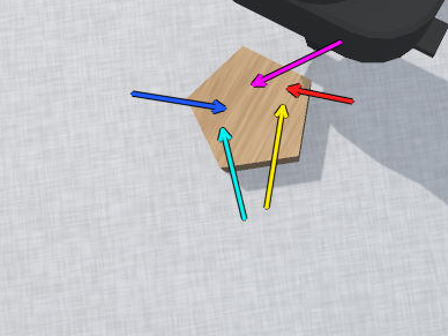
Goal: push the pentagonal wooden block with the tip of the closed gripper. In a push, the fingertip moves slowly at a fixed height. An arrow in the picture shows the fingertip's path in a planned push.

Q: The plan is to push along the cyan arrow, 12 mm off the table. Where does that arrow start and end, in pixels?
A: From [244, 218] to [222, 129]

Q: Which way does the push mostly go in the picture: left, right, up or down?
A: up

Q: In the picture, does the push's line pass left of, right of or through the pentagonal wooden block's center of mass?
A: Left of it

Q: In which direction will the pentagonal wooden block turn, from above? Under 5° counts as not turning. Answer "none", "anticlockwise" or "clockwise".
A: clockwise
